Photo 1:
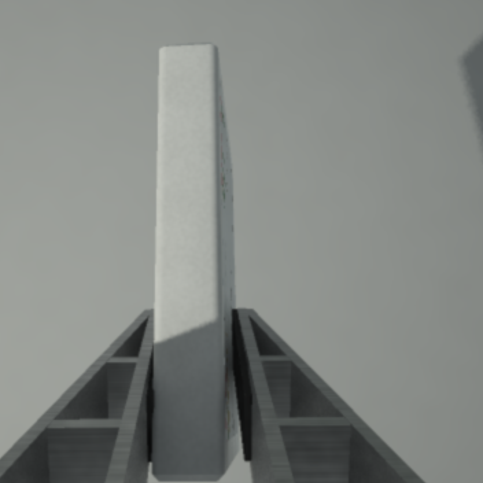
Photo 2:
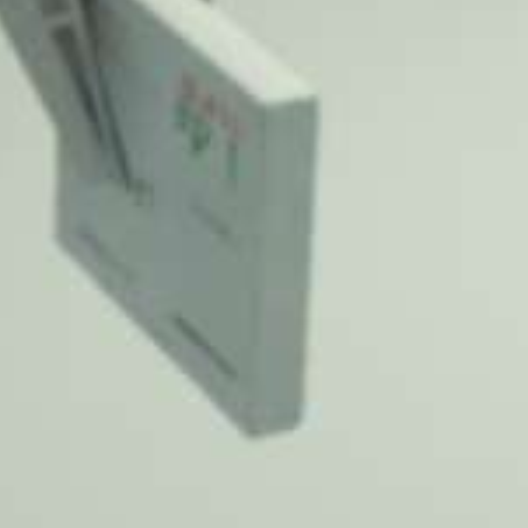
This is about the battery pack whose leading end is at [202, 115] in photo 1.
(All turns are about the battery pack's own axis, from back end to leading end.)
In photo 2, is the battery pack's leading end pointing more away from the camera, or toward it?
toward

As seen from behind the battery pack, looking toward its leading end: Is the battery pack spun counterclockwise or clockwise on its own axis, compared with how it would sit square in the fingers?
counterclockwise
